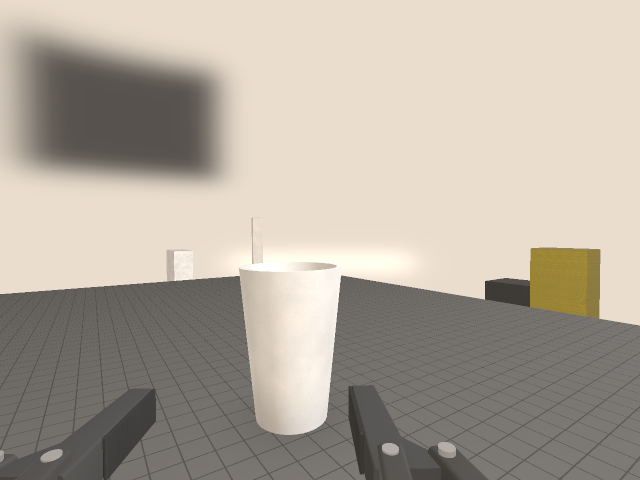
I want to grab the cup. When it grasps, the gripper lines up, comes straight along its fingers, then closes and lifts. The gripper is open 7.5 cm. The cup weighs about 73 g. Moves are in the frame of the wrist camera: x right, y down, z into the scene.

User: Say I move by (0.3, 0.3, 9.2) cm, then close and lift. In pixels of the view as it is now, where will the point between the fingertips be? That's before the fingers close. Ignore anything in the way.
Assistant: (283, 341)

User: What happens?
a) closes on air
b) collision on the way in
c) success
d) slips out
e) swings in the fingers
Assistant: d
